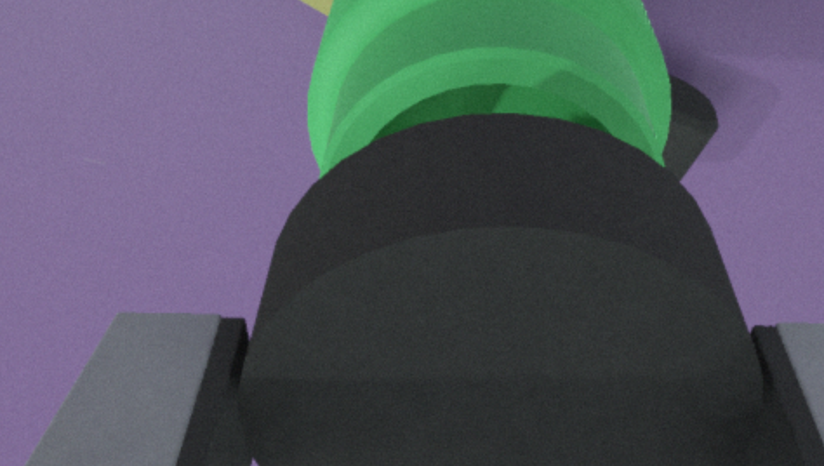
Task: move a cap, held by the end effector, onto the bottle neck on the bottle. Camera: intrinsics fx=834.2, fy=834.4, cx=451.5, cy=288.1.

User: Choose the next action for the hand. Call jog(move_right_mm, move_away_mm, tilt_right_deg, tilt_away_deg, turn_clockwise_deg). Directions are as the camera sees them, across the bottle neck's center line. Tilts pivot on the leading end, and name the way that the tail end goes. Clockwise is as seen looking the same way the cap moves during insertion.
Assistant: jog(0.3, 0.0, 0, 0, 0)
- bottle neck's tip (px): [491, 212]
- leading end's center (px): [492, 307]
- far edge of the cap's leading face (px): [498, 444]
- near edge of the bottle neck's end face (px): [485, 58]
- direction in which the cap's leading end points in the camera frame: [0.01, -0.67, 0.75]
